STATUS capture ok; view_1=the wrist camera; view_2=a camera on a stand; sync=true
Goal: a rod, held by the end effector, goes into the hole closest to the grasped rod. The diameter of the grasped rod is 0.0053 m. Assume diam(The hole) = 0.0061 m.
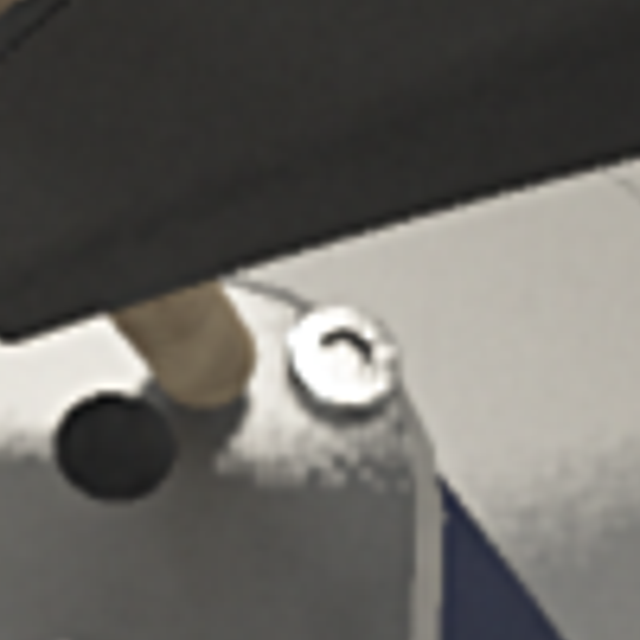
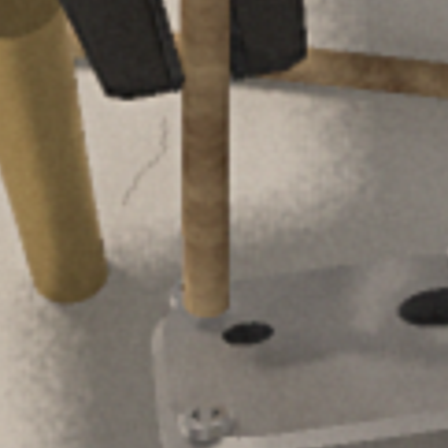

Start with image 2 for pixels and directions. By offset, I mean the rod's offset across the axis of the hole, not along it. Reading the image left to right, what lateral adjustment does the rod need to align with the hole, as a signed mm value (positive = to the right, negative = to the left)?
+4 mm

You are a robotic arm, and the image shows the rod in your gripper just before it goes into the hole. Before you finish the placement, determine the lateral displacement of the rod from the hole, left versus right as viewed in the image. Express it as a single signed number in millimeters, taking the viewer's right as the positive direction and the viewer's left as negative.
-4 mm

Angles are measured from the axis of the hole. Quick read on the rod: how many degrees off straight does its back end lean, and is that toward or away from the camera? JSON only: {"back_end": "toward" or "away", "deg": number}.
{"back_end": "toward", "deg": 15}

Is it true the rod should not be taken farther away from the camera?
Yes

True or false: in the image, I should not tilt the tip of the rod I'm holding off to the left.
True
